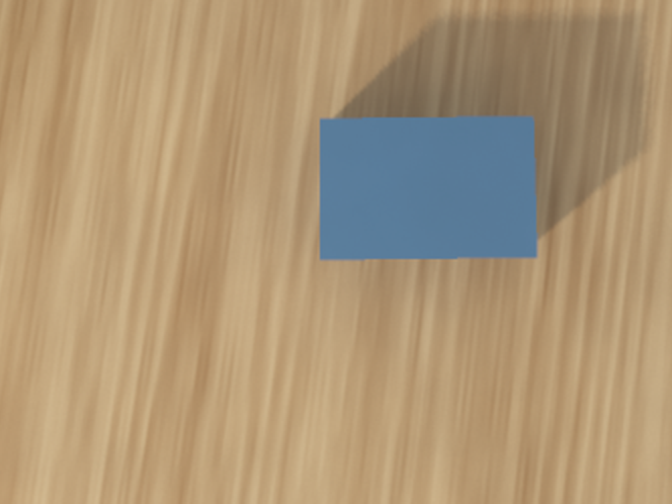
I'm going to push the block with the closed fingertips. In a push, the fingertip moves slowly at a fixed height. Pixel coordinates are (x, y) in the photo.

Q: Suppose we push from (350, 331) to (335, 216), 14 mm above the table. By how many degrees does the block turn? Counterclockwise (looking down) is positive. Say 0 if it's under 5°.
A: -24
